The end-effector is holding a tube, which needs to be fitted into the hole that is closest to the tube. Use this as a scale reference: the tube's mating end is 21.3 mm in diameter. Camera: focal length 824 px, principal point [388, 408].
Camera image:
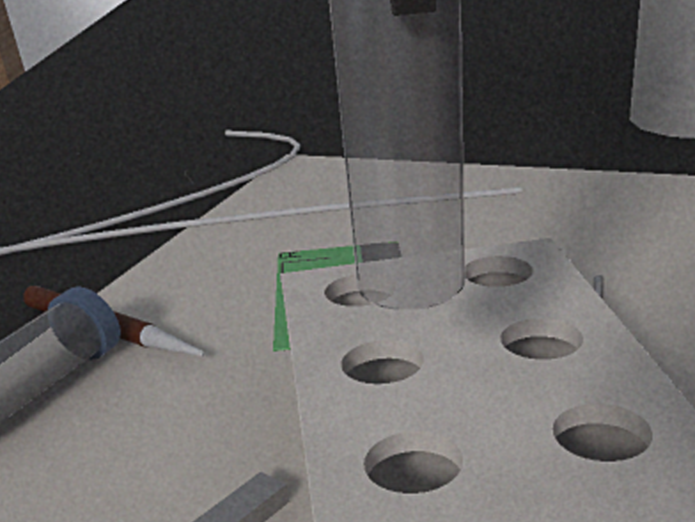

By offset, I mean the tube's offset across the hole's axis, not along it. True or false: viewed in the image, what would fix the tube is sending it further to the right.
False
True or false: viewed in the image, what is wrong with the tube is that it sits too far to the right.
True
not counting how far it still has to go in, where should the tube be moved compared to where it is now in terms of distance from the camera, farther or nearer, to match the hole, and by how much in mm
nearer, 4 mm
